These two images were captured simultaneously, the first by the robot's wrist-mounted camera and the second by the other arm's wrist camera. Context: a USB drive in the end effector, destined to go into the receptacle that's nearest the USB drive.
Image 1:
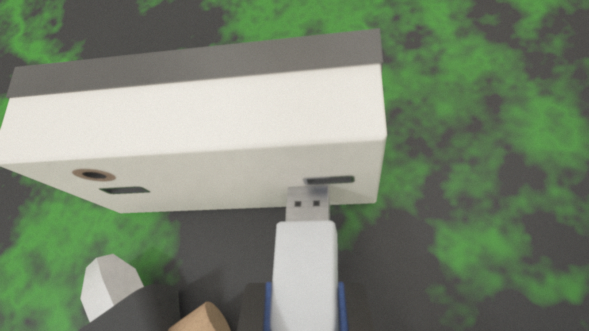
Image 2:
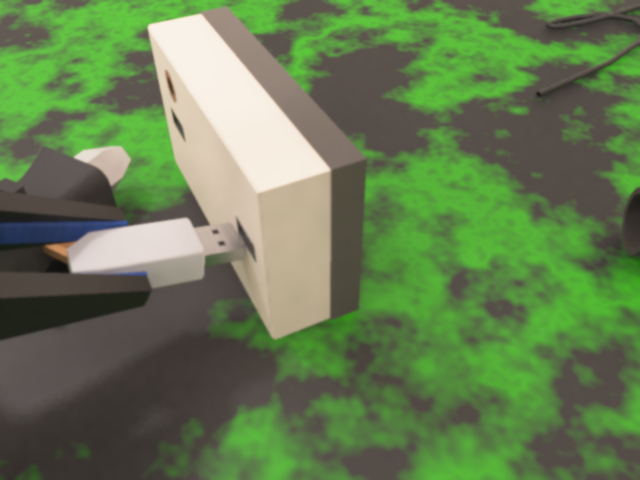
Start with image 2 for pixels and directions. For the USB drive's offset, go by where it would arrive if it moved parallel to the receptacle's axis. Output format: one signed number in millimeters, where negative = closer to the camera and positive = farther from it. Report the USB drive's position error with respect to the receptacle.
8.6
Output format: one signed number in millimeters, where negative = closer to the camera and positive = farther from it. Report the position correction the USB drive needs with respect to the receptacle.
-8.6
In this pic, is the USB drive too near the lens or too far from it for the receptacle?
Too far
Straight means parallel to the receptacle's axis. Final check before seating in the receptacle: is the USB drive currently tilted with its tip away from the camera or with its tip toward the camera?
It is tilted with its tip 6.7° away from the camera.
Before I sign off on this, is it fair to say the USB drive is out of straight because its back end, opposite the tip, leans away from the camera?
No
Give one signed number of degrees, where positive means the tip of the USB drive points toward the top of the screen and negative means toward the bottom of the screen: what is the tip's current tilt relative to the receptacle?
-8.3
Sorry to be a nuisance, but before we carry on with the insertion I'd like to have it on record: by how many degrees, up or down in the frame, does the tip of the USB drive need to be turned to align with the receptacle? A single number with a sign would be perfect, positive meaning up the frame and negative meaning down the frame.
+8.3°
